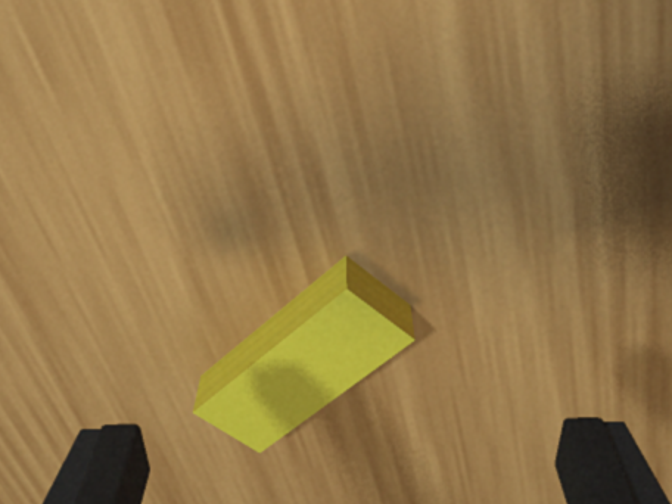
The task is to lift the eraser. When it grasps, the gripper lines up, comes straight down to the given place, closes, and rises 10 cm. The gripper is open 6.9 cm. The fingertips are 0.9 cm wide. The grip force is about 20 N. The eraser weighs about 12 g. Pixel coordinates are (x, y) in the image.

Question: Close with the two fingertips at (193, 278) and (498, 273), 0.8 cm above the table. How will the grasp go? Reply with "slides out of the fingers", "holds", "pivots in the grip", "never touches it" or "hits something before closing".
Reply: slides out of the fingers
